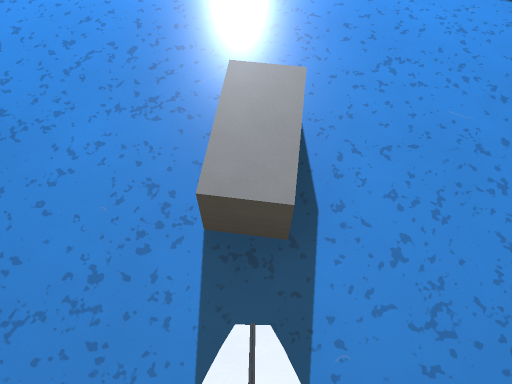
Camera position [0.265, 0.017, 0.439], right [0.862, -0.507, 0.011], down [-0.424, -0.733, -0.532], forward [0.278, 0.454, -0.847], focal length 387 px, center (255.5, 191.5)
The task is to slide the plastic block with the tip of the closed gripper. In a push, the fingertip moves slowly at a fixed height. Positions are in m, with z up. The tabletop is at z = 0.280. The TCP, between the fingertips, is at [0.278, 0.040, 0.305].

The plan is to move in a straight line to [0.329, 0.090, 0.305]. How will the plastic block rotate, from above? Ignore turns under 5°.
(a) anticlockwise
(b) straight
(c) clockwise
a

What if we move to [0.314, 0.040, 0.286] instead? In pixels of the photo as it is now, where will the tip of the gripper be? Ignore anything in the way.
[329, 301]

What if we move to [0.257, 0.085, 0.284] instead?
[151, 277]

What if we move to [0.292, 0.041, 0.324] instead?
[288, 298]
